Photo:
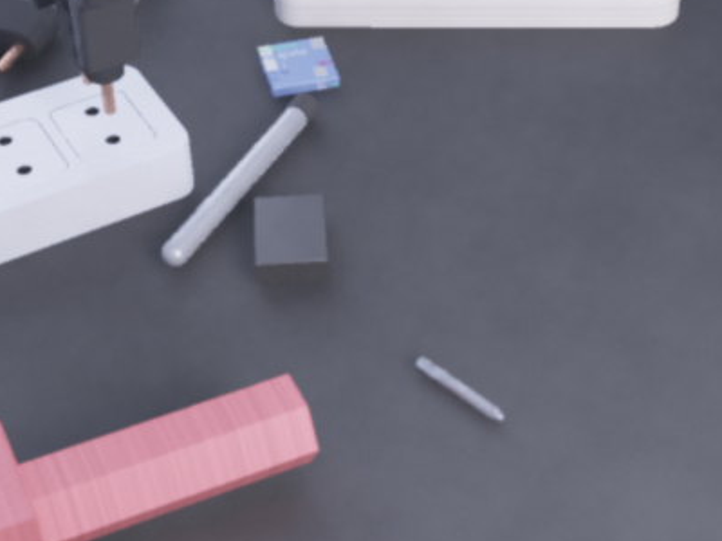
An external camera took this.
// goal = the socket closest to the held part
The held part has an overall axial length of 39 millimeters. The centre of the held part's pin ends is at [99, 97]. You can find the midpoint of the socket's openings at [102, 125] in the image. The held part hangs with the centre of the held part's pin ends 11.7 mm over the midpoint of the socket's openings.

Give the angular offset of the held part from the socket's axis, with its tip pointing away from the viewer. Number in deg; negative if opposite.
2.4
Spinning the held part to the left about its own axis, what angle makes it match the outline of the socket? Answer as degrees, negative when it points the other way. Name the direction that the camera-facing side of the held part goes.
0.2
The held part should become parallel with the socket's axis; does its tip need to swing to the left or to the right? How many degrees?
right, 0.7°
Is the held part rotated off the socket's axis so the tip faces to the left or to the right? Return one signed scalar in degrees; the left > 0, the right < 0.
0.7
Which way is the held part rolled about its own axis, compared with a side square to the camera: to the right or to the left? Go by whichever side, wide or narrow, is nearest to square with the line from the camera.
right
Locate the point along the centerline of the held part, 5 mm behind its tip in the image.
[97, 85]
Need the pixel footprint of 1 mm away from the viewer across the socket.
1.7
